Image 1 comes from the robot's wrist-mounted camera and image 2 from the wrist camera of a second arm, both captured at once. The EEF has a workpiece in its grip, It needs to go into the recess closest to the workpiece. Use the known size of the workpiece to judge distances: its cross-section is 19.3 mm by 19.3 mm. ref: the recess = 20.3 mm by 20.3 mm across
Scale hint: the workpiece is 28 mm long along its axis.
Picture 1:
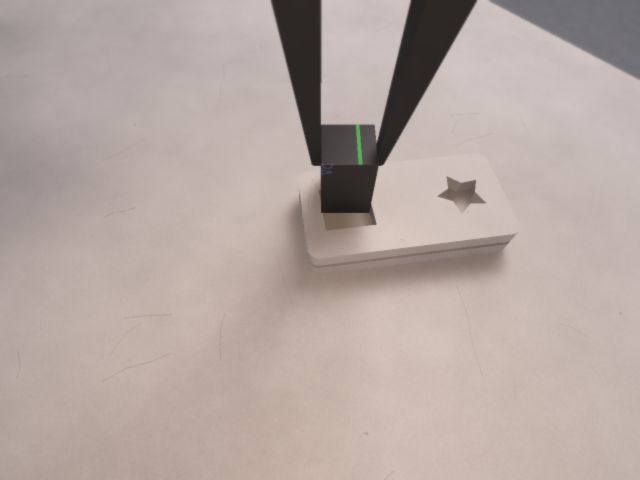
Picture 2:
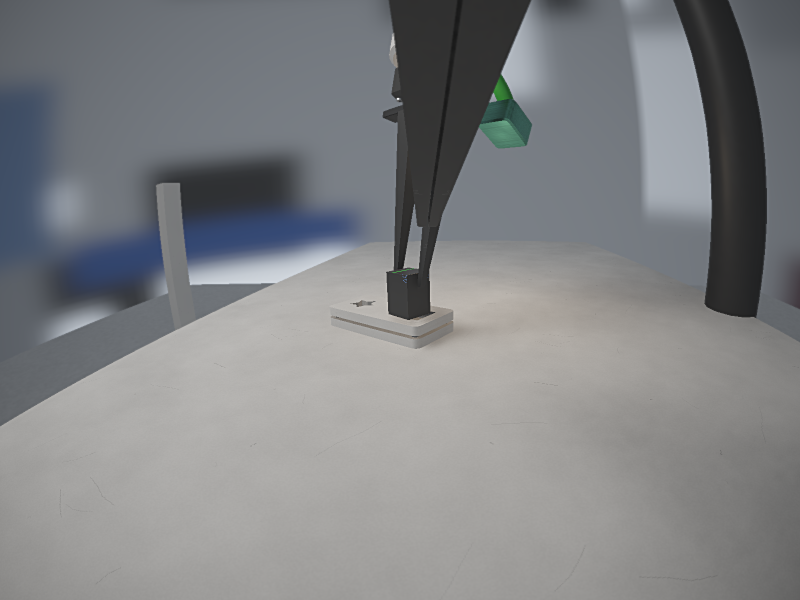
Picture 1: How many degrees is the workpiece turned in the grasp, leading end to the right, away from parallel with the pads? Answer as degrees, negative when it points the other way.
0

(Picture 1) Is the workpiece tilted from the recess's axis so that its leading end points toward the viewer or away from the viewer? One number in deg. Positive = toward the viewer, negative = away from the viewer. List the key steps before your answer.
If it were straight, the workpiece would be seen about 38° from end-on
It's seen about 38° from end-on
Its back end leans 38 - 38 = 0°
So: 0

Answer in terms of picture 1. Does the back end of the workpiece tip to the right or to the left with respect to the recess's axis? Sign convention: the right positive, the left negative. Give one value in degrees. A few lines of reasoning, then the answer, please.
Leading end at [344, 193]
20 mm back along its center line: [347, 159]
If it were straight, that would be at [347, 159]
The difference has a component of 0.0 px to the left
At about 2.76 px/mm, that's 0.0 / 2.76 = 0.0 mm
Its back end leans asin(0.0 / 20) = 0° that way
So: 0

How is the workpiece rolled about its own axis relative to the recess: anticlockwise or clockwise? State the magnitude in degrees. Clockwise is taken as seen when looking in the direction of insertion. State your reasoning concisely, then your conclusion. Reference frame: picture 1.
Across its leading end, its midline runs from [320, 193] to [367, 193]
Matched to the recess, that would run from [320, 196] to [367, 191]
So it's rolled about 8° clockwise
So: 8° clockwise

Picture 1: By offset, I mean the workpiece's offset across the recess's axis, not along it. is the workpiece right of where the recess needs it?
no

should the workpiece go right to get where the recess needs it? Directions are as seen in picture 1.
yes

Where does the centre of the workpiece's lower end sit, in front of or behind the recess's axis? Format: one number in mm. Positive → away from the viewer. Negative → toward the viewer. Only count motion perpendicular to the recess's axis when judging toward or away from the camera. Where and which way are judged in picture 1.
5.4
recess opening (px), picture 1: [346, 206]
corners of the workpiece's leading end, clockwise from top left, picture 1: [320, 175], [366, 175], [369, 213], [320, 213]
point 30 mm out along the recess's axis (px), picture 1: [352, 154]
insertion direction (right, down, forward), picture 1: [0.00, 0.51, 0.86]
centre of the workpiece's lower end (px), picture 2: [409, 313]
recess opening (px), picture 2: [414, 313]
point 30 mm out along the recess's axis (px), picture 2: [413, 268]
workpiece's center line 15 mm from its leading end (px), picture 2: [408, 291]
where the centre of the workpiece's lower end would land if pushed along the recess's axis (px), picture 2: [409, 315]
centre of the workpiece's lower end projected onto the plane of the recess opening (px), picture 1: [344, 195]
